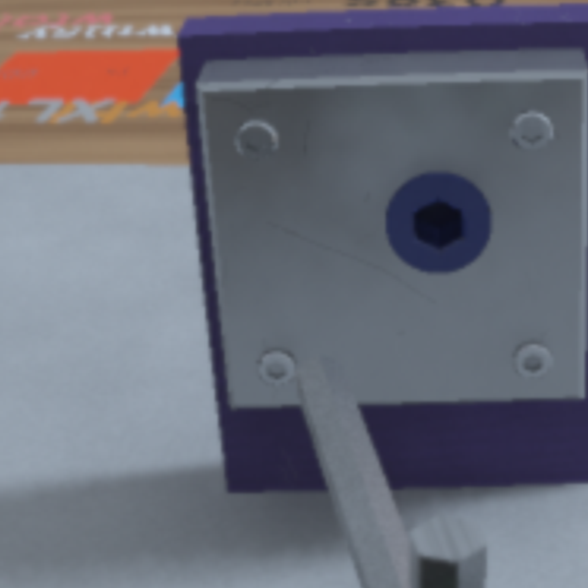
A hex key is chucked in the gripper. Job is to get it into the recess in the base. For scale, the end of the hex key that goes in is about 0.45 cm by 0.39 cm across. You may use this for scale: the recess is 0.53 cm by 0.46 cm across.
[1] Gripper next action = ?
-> Tilt the hex key's back end 13.9 degrees left, pivoting on its tip. Move the hex key 10.0 mm right and 5.0 mm toward the camera. Then guide it straight in.

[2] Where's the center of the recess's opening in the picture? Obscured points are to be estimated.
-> (438, 226)

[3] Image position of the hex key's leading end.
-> (318, 375)

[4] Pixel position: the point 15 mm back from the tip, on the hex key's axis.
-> (352, 473)

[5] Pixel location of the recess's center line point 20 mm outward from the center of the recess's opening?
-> (439, 323)

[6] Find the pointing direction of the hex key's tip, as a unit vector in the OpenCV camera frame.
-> [-0.24, -0.48, 0.84]

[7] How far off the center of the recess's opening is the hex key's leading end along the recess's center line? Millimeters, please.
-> 21.3 mm

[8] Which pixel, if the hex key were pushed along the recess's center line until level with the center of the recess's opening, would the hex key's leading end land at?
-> (332, 266)

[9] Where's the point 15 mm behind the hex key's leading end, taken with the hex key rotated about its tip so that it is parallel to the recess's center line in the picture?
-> (305, 471)

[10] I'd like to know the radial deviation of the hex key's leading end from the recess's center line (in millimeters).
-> 11.2
